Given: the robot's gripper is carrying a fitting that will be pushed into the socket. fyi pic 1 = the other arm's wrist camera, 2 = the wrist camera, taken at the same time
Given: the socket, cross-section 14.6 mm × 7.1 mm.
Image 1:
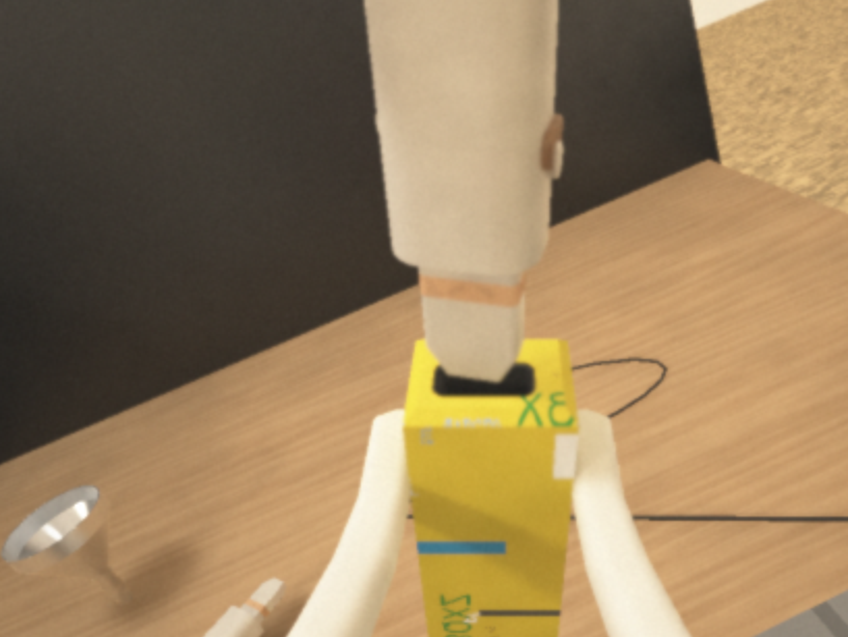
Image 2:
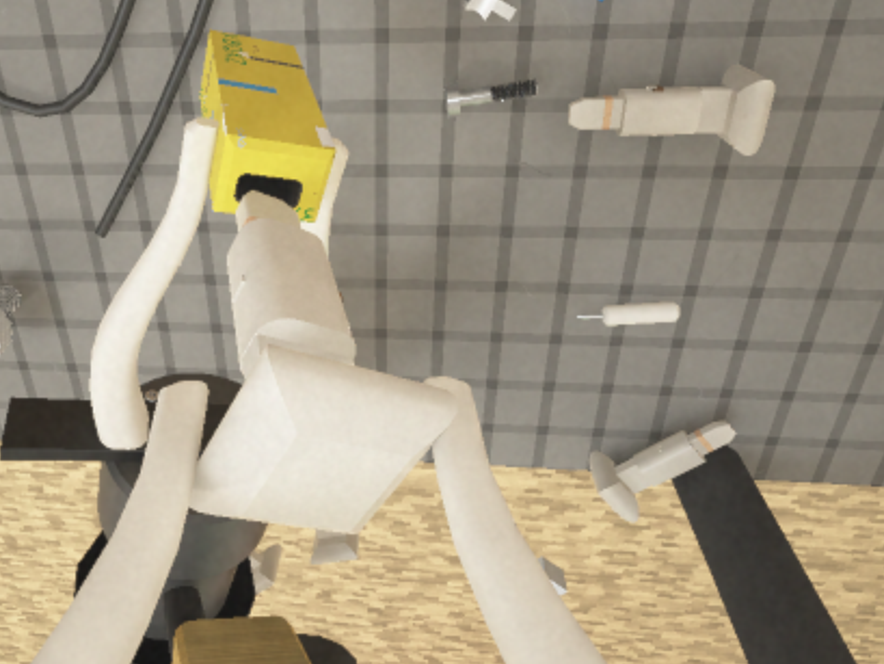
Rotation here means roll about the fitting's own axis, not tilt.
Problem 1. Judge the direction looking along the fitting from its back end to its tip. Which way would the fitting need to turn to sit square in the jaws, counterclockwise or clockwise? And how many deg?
counterclockwise, 28°
